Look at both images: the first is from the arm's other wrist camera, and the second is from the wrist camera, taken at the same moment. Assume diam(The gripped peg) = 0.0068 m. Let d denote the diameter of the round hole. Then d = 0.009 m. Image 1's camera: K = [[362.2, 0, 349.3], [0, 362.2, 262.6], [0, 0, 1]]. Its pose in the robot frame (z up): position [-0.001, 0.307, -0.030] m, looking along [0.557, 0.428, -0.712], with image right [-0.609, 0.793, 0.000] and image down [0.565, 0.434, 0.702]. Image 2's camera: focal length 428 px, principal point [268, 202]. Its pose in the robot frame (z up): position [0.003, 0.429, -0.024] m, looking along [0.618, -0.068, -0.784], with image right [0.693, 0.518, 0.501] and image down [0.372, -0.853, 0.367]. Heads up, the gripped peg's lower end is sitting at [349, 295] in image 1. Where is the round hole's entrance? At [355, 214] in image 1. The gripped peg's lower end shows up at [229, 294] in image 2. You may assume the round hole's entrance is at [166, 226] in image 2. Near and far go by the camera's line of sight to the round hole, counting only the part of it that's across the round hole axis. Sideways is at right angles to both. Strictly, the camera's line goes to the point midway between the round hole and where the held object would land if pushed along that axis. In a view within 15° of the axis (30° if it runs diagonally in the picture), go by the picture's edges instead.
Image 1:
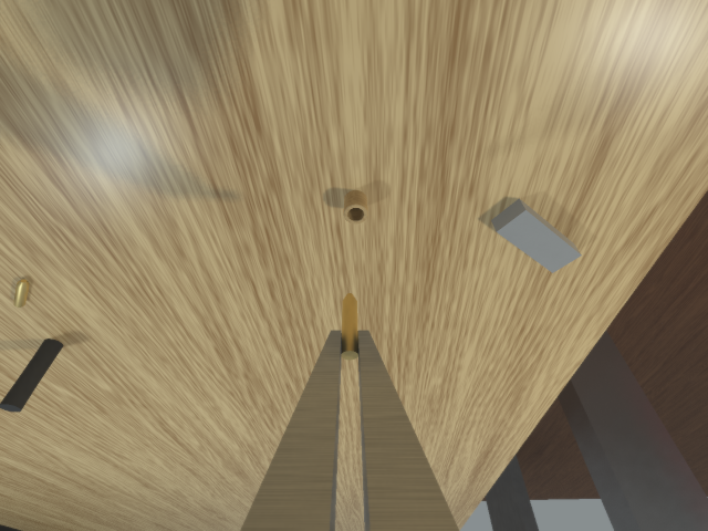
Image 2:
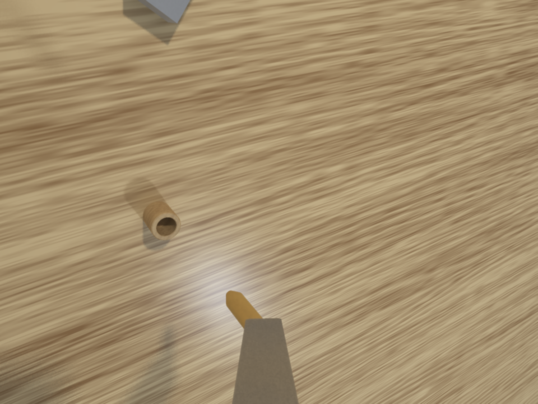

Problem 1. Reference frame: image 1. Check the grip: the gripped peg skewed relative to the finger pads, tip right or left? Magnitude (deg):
0 degrees
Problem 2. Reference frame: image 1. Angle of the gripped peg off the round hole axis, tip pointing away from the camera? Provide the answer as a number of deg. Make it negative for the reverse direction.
0
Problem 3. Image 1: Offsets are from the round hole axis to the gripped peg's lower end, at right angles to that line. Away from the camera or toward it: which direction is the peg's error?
Away from the camera.
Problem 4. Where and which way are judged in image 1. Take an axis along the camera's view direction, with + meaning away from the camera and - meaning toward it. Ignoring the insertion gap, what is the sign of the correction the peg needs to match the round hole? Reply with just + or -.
-
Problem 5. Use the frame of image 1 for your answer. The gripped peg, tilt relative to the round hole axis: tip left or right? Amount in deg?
0 degrees
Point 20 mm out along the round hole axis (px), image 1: [356, 238]
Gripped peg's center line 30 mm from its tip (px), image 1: [349, 353]
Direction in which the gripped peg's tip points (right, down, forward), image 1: [0.00, -0.70, 0.71]
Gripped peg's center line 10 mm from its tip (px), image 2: [242, 310]
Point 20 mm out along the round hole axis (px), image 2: [182, 247]
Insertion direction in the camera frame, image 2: [-0.50, -0.37, 0.78]
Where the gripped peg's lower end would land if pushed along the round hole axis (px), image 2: [178, 230]
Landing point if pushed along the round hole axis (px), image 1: [349, 222]
